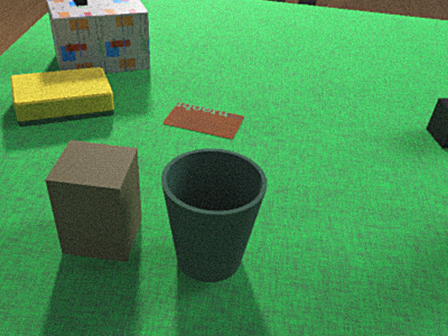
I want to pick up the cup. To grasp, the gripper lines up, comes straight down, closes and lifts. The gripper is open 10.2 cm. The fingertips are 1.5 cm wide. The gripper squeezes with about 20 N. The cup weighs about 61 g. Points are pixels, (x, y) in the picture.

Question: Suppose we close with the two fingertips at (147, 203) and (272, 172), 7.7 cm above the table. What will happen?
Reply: It's held firmly, and lifts cleanly.
